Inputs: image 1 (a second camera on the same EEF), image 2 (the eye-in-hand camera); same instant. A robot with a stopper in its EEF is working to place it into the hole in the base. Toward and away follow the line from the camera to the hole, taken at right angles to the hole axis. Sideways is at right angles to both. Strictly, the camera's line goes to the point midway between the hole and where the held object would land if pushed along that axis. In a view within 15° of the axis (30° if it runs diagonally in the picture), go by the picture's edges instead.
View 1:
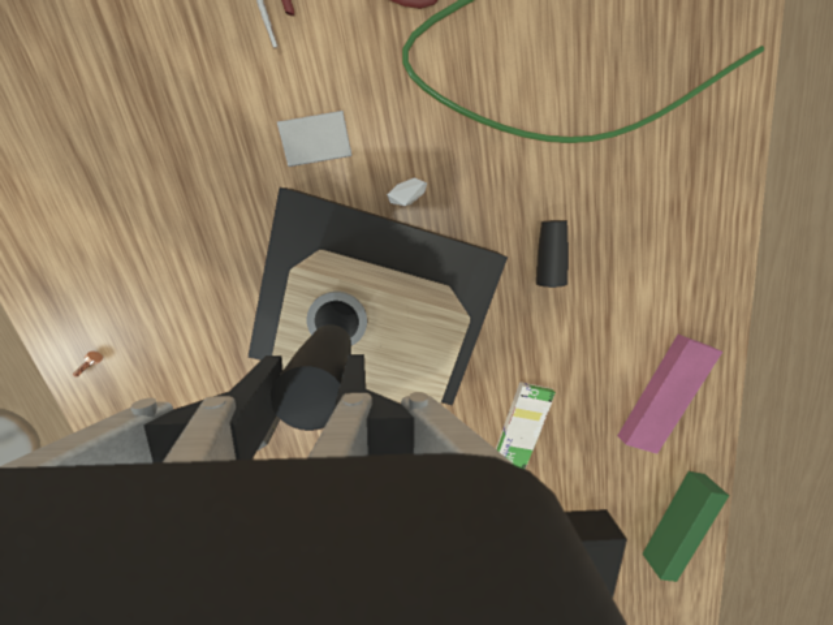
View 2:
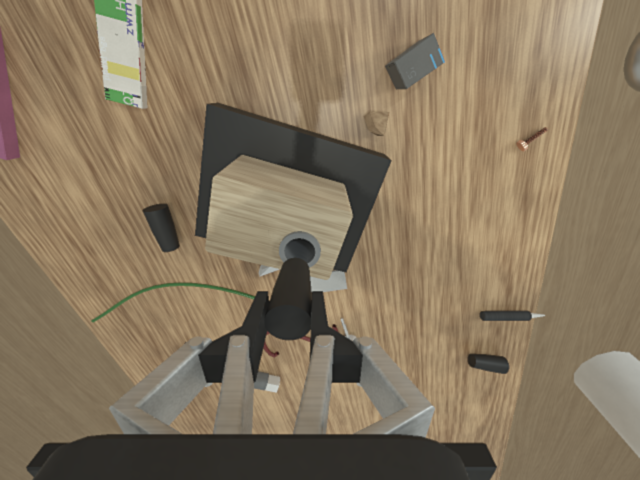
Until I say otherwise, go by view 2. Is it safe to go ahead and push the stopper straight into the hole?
Not yet. Move the stopper 1.2 mm to the right and 1.5 mm further from the camera. Then guide it straight in.
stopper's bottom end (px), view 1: [331, 343]
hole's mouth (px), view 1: [336, 321]
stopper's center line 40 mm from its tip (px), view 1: [309, 396]
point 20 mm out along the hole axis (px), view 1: [329, 337]
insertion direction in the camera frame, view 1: [-0.07, -0.30, 0.95]
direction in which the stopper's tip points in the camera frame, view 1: [-0.07, -0.30, 0.95]
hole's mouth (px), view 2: [299, 252]
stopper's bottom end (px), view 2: [295, 269]
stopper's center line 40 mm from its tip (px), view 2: [288, 320]
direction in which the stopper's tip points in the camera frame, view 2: [0.00, -0.47, 0.88]
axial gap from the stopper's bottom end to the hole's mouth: 22.7 mm
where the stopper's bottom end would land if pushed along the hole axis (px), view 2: [298, 249]
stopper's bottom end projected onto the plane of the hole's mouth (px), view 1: [339, 325]
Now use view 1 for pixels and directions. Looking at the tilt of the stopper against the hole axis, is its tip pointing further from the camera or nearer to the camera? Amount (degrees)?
0°
